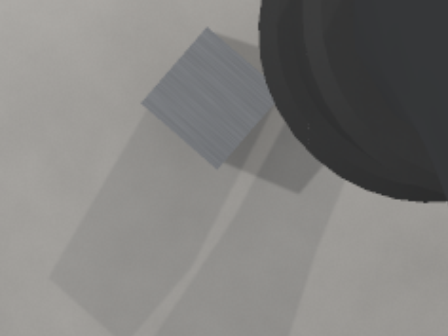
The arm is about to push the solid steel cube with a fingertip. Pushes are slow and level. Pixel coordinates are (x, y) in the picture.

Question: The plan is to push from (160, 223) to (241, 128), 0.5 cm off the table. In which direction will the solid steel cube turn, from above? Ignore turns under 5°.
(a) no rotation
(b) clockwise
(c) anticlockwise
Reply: c
